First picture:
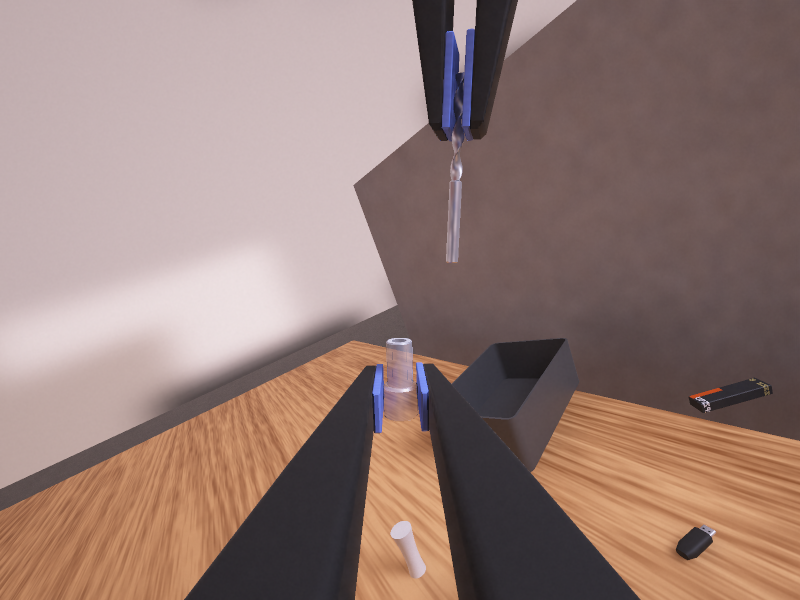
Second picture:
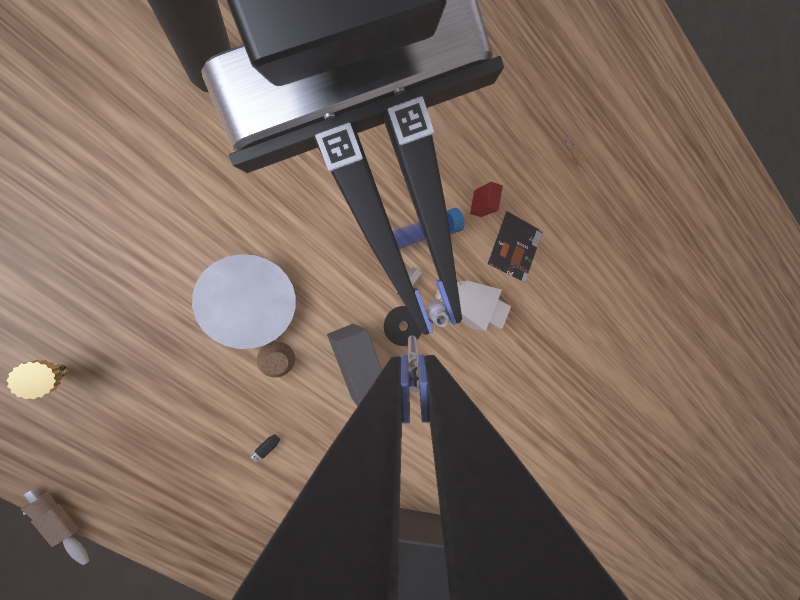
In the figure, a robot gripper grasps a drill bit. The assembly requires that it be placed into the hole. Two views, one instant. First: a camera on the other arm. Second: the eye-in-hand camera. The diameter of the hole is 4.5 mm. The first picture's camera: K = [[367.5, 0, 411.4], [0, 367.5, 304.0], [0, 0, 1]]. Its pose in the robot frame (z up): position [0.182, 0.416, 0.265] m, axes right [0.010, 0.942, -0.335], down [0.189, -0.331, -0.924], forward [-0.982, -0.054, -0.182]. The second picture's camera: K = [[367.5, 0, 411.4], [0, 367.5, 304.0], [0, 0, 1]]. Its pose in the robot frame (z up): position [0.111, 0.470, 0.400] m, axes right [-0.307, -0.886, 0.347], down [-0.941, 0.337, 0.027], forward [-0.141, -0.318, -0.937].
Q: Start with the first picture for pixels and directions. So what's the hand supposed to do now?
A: Swing the drill bit's back end 3° to the left, pivoting on its leading end. Move the drill bit 16 mm to the left and 1 mm away from the viewer. Then push it straight in.
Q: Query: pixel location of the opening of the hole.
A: (399, 340)
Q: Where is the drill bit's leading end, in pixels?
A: (451, 262)
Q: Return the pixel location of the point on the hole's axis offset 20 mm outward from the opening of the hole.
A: (397, 274)
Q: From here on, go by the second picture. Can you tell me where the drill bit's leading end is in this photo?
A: (412, 339)
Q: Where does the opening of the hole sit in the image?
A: (441, 320)
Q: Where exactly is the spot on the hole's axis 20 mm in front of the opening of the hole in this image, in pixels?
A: (447, 329)
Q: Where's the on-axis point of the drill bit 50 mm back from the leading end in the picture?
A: (414, 387)
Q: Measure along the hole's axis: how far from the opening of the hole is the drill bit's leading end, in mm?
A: 23 mm
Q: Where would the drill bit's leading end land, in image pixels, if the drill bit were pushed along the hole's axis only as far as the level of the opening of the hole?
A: (409, 326)
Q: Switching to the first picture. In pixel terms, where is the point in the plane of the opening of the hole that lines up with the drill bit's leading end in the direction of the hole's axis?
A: (452, 340)
